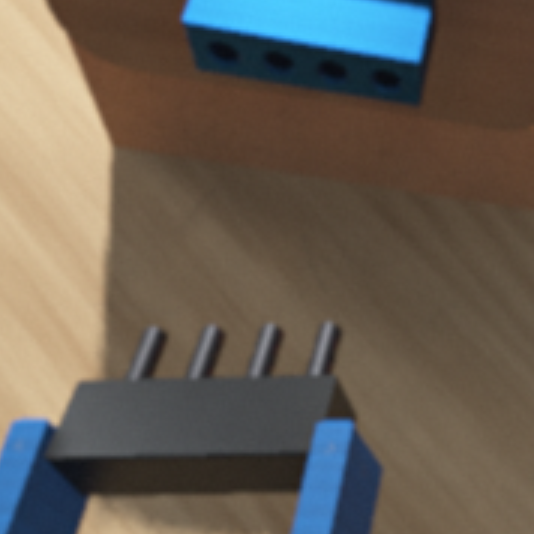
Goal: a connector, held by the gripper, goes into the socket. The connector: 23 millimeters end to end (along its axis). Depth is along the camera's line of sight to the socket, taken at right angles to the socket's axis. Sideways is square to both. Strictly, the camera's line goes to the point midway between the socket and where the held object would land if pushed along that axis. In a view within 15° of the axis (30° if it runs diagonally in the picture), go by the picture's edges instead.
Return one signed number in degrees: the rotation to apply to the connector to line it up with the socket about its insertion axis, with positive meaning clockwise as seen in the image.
14

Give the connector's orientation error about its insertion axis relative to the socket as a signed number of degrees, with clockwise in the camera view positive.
-14°

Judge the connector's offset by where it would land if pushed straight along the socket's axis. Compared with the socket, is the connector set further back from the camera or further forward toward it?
Further back

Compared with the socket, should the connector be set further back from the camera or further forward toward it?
Further forward

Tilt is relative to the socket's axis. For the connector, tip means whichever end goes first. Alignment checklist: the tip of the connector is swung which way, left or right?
right

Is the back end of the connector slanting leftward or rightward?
It slants leftward.

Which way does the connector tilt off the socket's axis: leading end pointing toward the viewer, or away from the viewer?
Away

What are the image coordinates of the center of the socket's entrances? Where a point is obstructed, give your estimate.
[305, 67]

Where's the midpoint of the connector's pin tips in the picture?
[243, 332]

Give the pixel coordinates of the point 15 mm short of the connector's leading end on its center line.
[213, 421]

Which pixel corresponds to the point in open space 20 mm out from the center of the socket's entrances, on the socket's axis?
[277, 168]

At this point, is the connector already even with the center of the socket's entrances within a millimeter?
No

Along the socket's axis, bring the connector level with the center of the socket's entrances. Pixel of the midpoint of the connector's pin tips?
[312, 87]

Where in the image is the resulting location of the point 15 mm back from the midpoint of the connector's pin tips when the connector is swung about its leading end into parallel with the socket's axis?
[215, 430]

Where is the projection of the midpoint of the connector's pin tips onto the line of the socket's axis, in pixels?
[234, 315]
